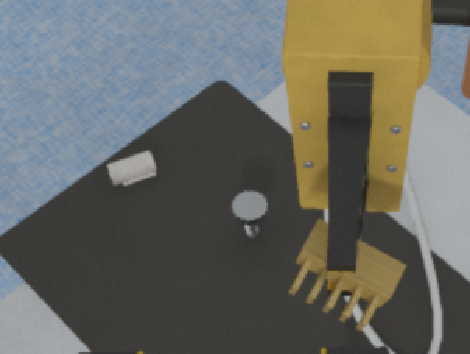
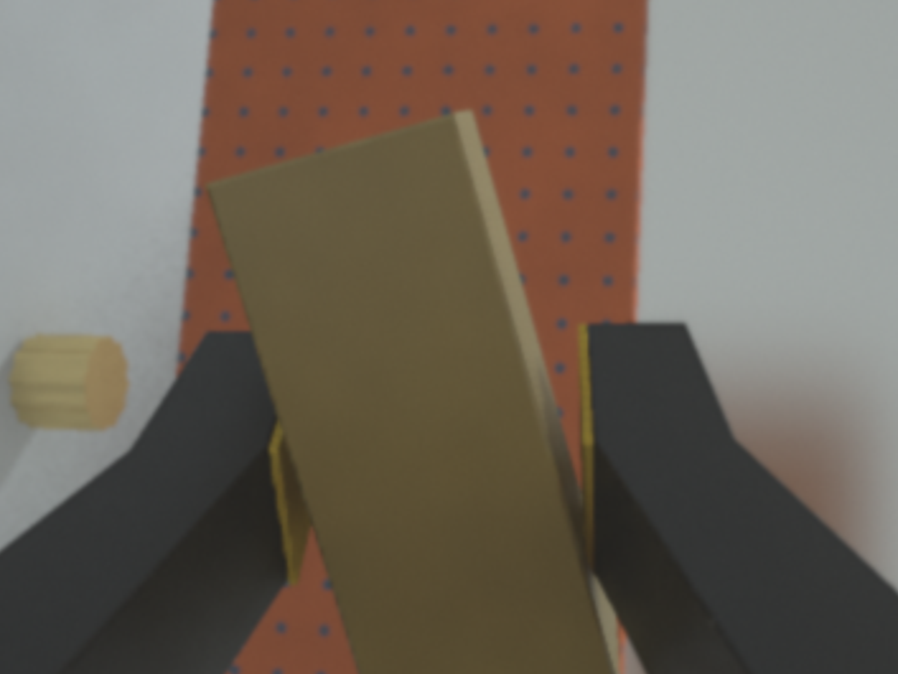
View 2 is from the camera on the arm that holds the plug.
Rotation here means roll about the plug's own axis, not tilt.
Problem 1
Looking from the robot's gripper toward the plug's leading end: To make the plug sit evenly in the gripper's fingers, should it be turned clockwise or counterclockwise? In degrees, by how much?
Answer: 14 deg clockwise
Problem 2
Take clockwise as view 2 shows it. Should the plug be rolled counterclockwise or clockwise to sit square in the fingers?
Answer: clockwise
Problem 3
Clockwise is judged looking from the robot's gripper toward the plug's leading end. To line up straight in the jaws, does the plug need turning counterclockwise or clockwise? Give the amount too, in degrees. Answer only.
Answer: 14 deg clockwise
